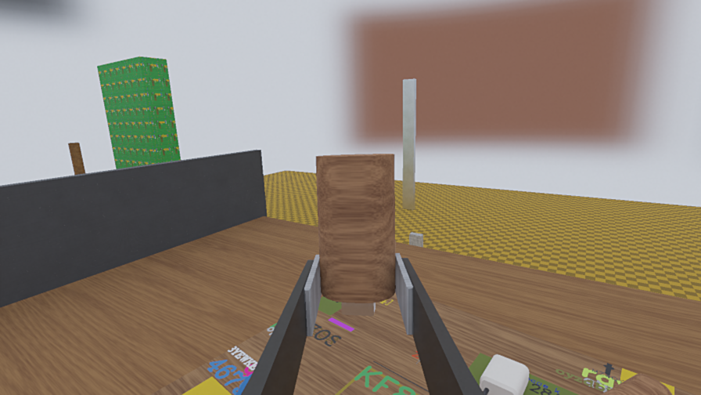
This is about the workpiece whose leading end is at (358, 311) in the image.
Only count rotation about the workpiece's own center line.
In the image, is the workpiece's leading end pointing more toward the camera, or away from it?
Away
